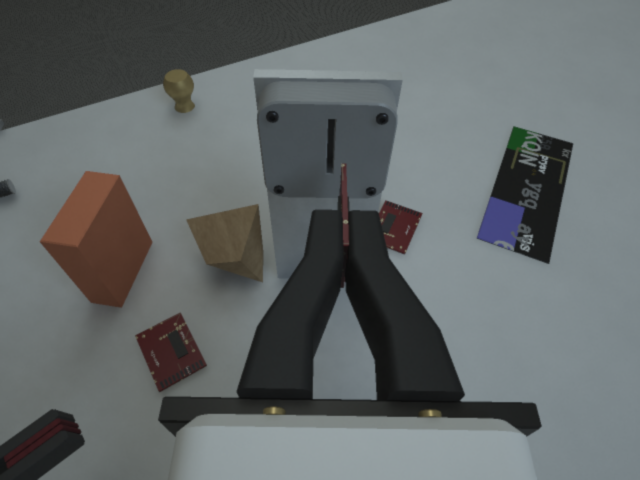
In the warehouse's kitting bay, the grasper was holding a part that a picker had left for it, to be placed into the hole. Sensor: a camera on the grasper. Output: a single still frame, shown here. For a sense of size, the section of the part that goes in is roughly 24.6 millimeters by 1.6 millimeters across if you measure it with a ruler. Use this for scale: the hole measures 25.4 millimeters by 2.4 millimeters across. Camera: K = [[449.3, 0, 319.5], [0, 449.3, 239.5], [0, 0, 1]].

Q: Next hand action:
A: Move the part 3.9 mm left and 9.0 mm closer to the camera. Then push it straight in.
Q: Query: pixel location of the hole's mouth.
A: [330, 148]
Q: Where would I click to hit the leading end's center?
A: [342, 188]
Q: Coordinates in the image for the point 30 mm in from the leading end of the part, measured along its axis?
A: [343, 258]
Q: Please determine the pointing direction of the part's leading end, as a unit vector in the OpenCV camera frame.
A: [0.01, -0.81, 0.59]
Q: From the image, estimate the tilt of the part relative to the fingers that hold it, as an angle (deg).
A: 0 degrees
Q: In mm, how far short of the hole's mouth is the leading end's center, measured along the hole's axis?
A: 10.7 mm
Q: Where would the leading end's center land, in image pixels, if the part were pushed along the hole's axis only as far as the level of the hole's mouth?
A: [341, 166]
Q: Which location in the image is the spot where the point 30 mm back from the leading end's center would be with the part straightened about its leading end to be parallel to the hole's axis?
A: [343, 258]
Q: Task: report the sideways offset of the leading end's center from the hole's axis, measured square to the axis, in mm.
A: 9.9 mm
